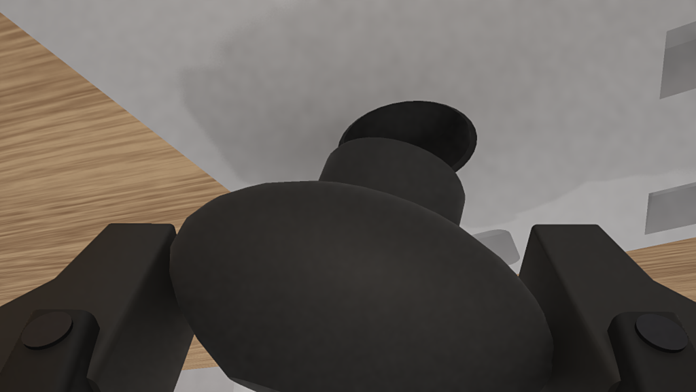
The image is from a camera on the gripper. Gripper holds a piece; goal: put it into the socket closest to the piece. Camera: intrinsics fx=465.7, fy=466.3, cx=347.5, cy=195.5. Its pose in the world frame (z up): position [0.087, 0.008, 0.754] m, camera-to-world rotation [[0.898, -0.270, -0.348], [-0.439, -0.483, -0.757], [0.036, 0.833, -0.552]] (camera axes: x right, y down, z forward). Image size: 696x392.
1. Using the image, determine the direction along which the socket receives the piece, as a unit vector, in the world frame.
[0.00, 0.00, -1.00]
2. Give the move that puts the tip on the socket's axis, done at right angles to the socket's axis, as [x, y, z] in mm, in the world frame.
[1.1, -5.8, 0.0]
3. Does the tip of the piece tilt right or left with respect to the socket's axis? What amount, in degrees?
21 deg right
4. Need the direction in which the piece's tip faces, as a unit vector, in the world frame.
[0.34, -0.08, -0.94]
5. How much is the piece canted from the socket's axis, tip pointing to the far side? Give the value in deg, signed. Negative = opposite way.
-1
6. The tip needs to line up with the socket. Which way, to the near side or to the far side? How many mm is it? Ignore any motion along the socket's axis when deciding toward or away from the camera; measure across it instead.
5.3 mm to the far side
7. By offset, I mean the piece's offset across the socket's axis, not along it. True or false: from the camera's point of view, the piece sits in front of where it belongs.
True
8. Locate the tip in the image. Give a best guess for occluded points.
(395, 180)
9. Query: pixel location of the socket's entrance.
(406, 150)
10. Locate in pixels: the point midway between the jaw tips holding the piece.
(352, 277)
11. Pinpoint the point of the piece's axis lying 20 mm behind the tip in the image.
(360, 288)
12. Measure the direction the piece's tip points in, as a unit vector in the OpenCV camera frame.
[0.31, -0.83, 0.46]
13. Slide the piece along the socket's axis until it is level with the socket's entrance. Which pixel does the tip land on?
(390, 135)
